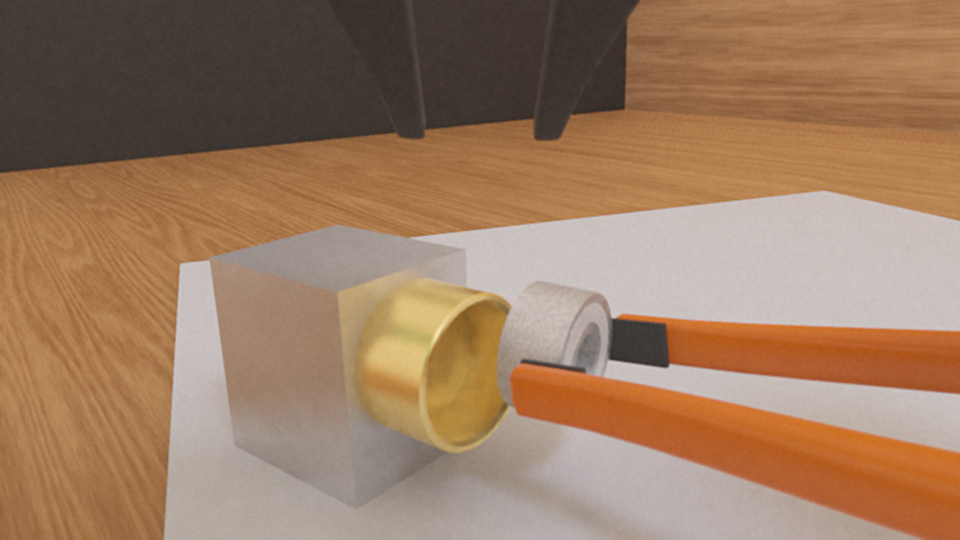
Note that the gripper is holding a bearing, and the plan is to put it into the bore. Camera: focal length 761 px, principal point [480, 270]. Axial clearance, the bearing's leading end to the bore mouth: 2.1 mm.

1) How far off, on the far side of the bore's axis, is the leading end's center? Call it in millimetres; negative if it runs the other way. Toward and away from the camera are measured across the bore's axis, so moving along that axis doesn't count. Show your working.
Leading end at [529, 344], bore at [477, 373]
Gap along the axis ≈ 2.1 mm
Pushed straight in, it lands at [521, 342]
Its miss has a component of 34.1 px away from the camera
Scale that way ≈ 2.76 px/mm
Offset = 34.1 / 2.76 = 12.4 mm
Final answer: 12.4

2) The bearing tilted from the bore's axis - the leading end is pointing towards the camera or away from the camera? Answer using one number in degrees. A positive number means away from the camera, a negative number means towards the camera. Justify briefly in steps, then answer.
If it were straight, the bearing would be seen about 57° from end-on
It's seen about 65° from end-on
Its tail end leans 65 - 57 = 8° away from the camera, so its leading end points towards the camera
Final answer: -8

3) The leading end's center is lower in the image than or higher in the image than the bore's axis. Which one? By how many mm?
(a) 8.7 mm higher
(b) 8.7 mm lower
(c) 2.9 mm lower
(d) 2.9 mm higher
a
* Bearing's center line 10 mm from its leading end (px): [572, 354]
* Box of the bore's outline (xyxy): [429, 304, 519, 442]
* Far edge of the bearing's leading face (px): [553, 352]
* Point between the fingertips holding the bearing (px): [568, 359]
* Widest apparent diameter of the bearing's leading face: 129 px
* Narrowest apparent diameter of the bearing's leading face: 55 px
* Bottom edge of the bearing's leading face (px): [513, 407]
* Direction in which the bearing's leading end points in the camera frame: [-0.85, -0.17, 0.50]
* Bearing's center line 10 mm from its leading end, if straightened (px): [569, 355]
